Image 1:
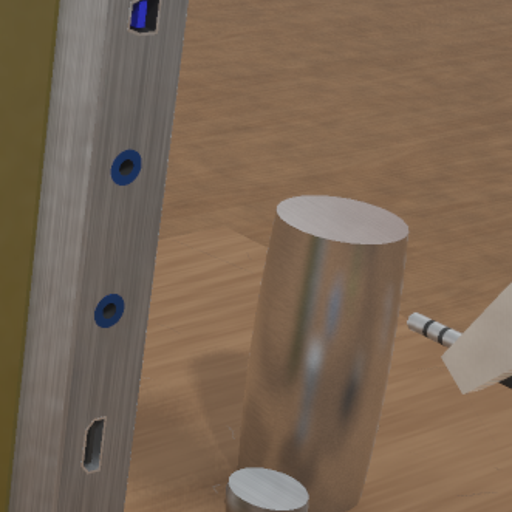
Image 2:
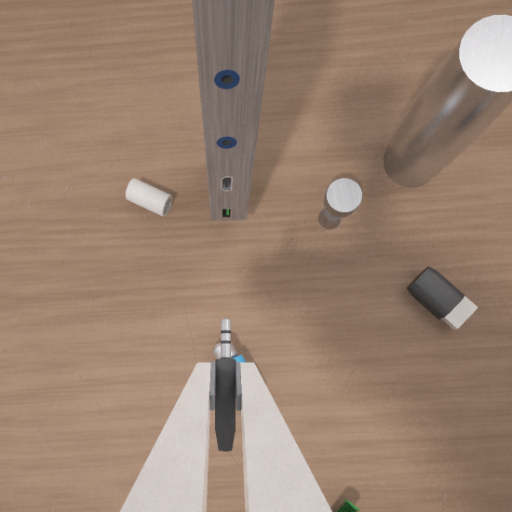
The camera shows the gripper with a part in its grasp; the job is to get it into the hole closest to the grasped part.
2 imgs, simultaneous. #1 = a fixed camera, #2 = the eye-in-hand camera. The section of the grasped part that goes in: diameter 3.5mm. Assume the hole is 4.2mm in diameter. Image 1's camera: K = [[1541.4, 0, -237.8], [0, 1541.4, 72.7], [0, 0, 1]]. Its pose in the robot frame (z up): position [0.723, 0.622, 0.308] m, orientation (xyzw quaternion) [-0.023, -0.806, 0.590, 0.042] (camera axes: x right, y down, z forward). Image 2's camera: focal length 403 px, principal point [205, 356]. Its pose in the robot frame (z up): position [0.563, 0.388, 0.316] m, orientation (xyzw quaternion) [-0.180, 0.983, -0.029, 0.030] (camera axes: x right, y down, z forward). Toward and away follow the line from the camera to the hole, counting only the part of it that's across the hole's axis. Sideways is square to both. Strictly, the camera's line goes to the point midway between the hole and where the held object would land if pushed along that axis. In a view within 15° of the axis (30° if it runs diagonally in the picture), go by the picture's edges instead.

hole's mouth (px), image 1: [126, 167]
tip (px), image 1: [411, 320]
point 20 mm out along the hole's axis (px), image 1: [181, 197]
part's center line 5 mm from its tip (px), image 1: [432, 330]
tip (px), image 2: [225, 319]
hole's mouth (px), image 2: [227, 79]
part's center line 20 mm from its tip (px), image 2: [225, 377]
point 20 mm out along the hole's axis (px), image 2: [227, 133]
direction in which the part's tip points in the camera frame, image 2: [0.01, -0.99, 0.12]
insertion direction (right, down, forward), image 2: [0.00, -1.00, 0.07]
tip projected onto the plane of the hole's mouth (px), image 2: [225, 79]
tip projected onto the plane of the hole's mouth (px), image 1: [125, 166]

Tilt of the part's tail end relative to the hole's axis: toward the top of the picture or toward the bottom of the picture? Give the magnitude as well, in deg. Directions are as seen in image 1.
2° up

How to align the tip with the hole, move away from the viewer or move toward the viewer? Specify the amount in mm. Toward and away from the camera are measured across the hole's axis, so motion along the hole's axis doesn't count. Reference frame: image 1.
0.5 mm away

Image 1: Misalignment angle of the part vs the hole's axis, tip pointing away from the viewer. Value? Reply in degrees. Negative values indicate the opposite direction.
+2
